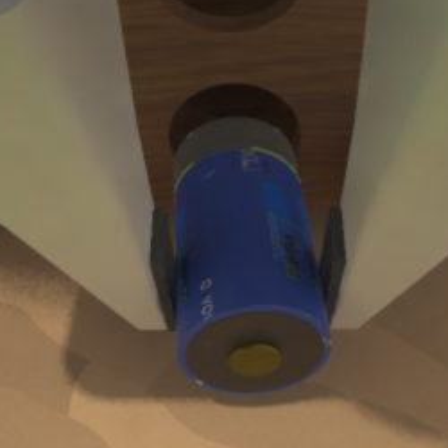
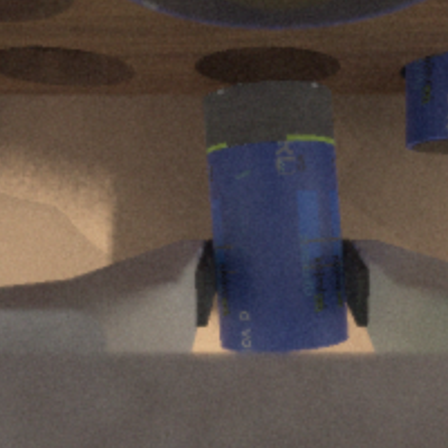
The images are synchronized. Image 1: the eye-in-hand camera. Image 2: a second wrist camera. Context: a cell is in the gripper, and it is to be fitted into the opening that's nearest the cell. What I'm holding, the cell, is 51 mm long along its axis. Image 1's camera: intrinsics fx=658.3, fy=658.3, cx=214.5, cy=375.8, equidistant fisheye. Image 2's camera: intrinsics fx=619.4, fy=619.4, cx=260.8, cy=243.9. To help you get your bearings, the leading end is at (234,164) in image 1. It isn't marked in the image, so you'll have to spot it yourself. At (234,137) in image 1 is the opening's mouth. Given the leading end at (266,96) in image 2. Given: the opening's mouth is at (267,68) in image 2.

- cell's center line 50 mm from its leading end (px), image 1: (255,355)
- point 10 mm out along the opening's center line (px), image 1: (234,166)
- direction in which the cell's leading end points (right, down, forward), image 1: [-0.05, -0.84, 0.54]
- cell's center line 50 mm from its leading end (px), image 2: (284,342)
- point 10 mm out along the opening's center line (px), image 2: (267,119)
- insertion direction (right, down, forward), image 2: [0.00, -1.00, -0.01]
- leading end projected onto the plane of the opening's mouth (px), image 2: (266,74)
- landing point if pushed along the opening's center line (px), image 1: (234,151)
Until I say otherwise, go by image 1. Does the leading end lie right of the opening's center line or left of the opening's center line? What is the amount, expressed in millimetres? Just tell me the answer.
0 mm
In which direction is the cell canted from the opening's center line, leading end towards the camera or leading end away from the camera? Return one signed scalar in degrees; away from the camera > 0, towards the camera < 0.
1
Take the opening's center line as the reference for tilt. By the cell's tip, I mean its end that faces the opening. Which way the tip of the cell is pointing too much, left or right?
It points too much to the left.
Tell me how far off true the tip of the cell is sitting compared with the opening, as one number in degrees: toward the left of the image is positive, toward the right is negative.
4°
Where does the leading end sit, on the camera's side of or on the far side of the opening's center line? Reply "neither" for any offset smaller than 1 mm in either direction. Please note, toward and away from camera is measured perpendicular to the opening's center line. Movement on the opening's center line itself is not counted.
far side
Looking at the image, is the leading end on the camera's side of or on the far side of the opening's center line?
far side
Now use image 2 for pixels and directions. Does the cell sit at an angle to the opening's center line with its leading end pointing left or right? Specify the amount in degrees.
left, 4 degrees
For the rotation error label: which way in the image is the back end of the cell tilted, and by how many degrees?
Right, 4°
